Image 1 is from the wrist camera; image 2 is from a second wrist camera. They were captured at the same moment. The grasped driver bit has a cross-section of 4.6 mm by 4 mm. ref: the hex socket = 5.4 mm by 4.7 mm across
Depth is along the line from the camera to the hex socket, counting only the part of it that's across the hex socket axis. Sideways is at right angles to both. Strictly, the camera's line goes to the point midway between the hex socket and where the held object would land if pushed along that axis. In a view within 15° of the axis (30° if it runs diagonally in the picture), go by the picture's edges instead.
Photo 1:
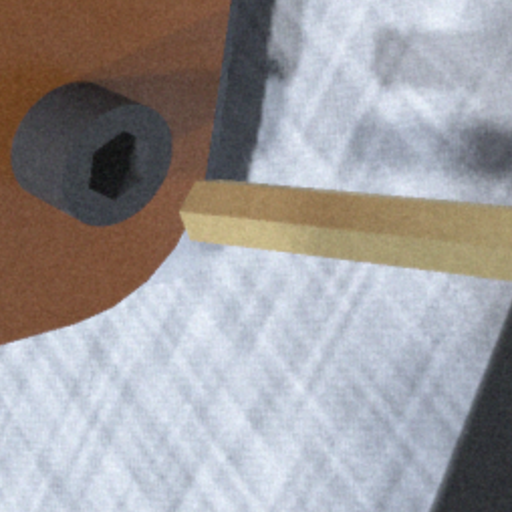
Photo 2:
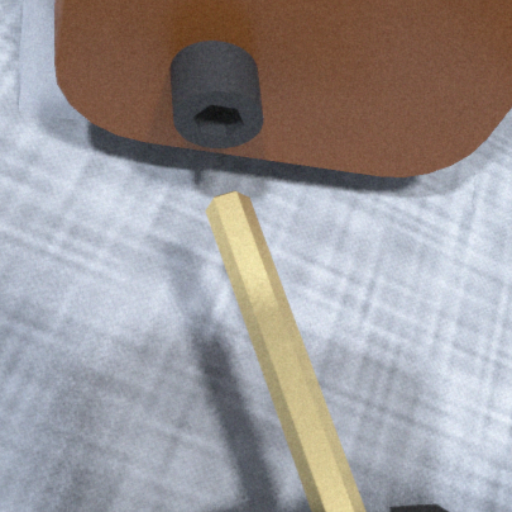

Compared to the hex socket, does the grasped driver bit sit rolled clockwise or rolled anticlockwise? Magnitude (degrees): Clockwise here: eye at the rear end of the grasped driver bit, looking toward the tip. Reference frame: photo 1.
22° anticlockwise

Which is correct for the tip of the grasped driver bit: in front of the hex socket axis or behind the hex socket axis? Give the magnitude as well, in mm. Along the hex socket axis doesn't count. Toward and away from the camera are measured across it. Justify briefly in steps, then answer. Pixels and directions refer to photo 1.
Photo 1: tip at [203, 209], hex socket at [119, 165]
Photo 2: tip at [226, 201], hex socket at [219, 121]
Let g be the gap along the axis, d the offset away from photo 1's camera, and s the offset downward in photo 1
s ≈ 0.1 mm
In photo 1 it looks 6.5 mm out along the axis: 0.65 g + 0.76 d = 6.5
In photo 2 it looks 0.1 mm across the axis (right is positive): -0.73 d - 0.68 s = 0.1
Solving: g = 10.3 mm, d = -0.2 mm
Answer: 0.2 mm in front
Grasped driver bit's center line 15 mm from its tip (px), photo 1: [357, 226]
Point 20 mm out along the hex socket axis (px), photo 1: [300, 255]
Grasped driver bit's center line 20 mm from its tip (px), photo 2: [291, 381]
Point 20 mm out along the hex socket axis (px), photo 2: [233, 288]
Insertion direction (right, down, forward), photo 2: [-0.17, -0.91, 0.38]
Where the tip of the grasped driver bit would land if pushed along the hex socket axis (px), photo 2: [219, 119]
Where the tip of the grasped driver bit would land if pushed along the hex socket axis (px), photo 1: [116, 166]
